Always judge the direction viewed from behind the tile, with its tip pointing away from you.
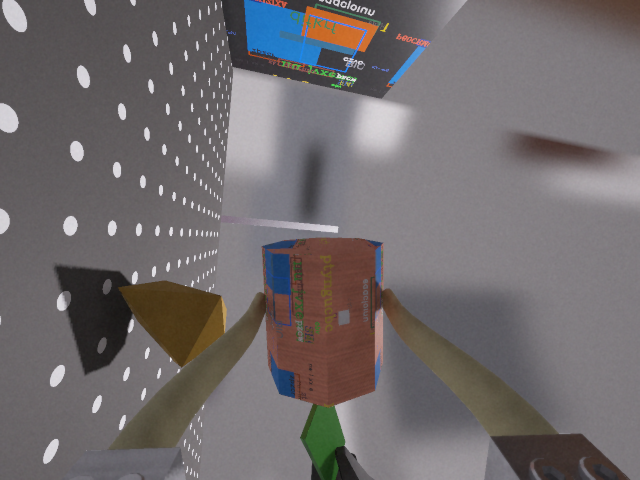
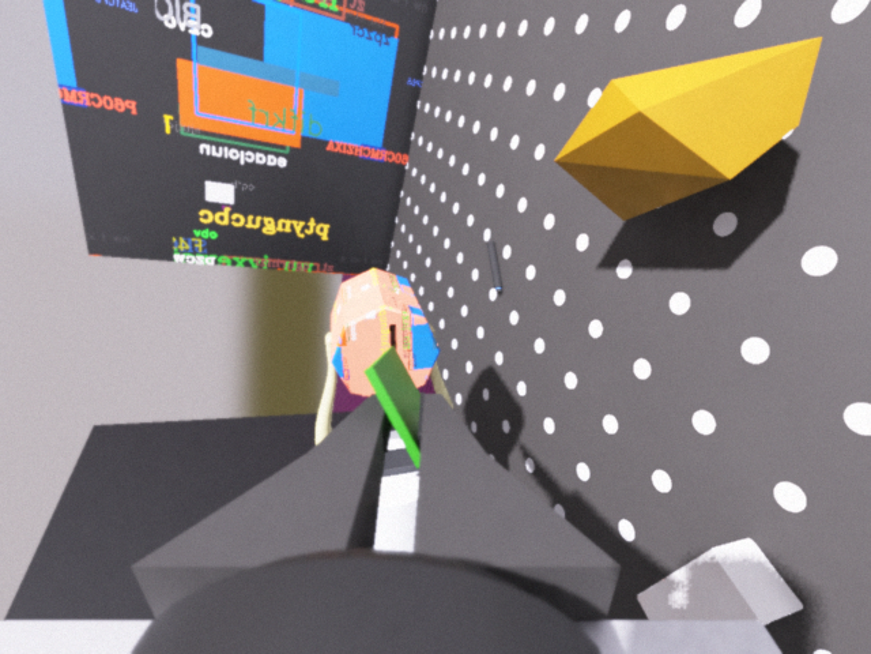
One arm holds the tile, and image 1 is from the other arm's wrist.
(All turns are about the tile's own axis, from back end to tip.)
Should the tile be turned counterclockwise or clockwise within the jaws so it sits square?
clockwise
